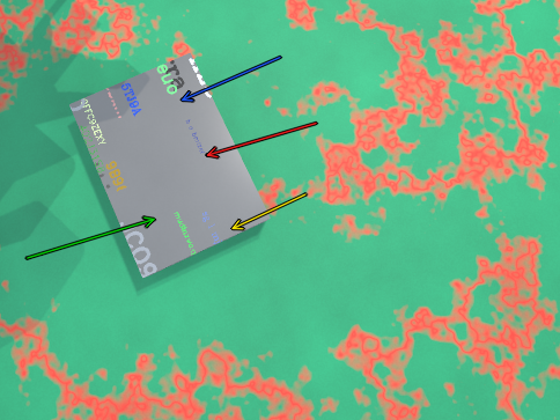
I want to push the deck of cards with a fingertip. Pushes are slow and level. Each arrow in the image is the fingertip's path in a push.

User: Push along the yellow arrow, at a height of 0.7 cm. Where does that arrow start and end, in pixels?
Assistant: From (305, 194) to (232, 228)

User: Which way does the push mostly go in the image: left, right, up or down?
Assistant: left

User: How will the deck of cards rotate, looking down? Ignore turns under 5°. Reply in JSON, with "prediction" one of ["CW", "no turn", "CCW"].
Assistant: {"prediction": "CW"}
